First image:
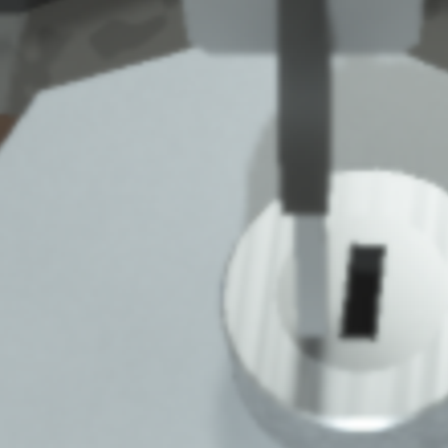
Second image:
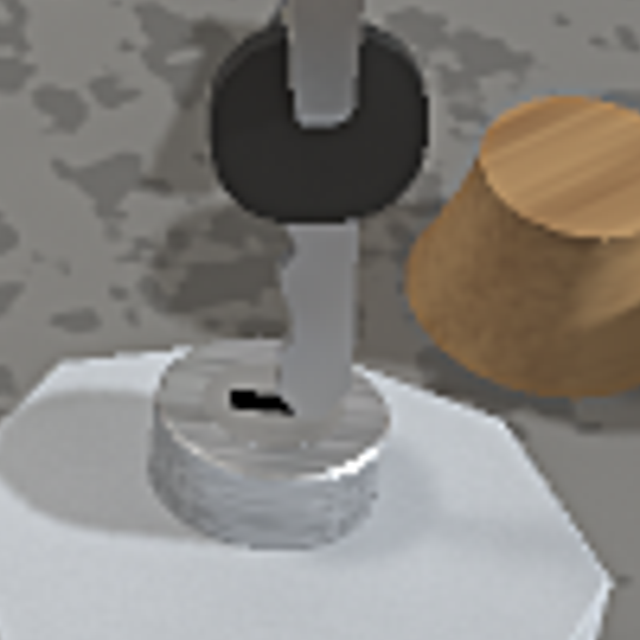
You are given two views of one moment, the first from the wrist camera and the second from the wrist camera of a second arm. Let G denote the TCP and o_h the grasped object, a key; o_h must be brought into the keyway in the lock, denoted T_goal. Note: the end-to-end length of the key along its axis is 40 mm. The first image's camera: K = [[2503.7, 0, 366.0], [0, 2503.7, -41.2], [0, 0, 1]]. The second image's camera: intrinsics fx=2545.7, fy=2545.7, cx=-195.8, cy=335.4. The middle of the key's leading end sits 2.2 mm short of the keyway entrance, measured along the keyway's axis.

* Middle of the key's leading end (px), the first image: [313, 314]
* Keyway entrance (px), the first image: [363, 291]
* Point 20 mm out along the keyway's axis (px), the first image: [346, 162]
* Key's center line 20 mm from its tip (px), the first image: [308, 157]
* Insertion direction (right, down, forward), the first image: [0.06, 0.56, 0.83]
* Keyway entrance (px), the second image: [273, 404]
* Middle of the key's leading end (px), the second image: [309, 411]
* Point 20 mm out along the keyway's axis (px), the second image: [301, 229]
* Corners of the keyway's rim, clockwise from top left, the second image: [231, 389], [316, 400], [315, 418], [229, 407]
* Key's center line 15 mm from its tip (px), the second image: [313, 274]
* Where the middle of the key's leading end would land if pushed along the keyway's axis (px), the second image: [306, 429]
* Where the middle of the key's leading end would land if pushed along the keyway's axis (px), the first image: [315, 327]
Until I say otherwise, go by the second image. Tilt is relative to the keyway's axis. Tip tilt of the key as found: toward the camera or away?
As found, the tip is tilted 2° toward the camera.
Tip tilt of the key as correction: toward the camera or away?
As correction, the tip should be tilted 2° away from the camera.
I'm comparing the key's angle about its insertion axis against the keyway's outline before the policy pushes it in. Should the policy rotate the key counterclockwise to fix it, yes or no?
No.
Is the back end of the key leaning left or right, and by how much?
Left, 7°
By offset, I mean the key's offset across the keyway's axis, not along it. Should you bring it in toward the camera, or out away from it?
Out away from it
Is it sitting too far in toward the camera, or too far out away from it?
Too far in toward the camera
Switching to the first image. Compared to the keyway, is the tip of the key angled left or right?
Left.
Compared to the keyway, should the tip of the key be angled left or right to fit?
Right.
